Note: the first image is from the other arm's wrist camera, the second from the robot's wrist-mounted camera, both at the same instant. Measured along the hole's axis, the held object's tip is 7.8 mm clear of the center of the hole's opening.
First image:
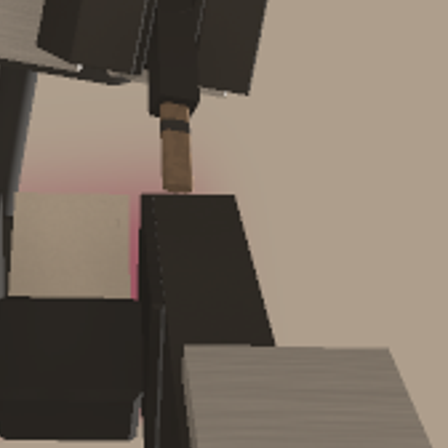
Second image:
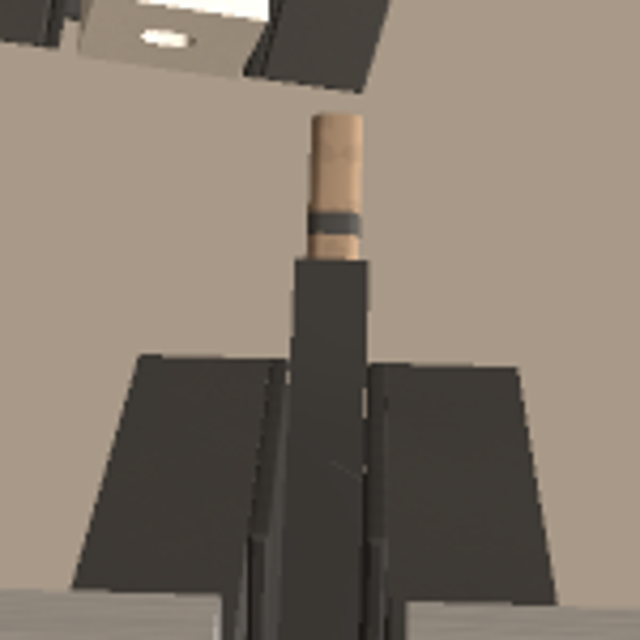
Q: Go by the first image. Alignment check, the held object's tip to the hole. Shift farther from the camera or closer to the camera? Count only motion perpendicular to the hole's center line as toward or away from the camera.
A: Closer

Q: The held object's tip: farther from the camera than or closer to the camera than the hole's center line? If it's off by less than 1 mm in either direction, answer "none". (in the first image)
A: Farther

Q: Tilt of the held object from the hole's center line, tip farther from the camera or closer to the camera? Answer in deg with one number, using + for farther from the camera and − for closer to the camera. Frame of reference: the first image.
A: -1

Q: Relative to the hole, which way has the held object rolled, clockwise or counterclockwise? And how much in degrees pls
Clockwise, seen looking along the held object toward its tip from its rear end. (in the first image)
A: Hard to tell from this view: probably between 5° clockwise and 32° counterclockwise. I'd look again from closer, or from another side.

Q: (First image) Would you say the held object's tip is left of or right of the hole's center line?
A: Right

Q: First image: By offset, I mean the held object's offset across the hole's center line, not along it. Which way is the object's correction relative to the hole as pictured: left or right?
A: Left

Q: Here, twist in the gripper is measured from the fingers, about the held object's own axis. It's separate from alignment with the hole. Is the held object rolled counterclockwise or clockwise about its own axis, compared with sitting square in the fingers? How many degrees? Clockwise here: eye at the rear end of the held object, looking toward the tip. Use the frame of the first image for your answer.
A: Unclear from this view: somewhere between 7° clockwise and 30° counterclockwise. A closer look or another angle would help.

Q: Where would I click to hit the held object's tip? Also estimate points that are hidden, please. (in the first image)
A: [177, 188]

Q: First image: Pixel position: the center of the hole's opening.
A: [72, 217]

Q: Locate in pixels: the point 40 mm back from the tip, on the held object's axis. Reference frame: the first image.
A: [169, 8]

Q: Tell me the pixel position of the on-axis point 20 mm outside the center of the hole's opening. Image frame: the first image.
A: [74, 115]

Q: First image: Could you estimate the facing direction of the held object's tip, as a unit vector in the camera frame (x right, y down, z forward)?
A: [-0.01, 0.77, -0.64]

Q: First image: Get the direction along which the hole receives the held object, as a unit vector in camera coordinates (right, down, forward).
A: [-0.01, 0.77, -0.64]

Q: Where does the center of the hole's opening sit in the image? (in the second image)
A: [169, 39]

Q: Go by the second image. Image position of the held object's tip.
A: [337, 118]

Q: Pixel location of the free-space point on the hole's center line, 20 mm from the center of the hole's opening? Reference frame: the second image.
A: [155, 219]

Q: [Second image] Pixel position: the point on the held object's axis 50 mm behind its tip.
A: [319, 613]

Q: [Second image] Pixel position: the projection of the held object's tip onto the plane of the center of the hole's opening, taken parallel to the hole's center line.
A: [340, 50]

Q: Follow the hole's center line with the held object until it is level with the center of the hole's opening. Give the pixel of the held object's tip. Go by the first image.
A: [179, 230]
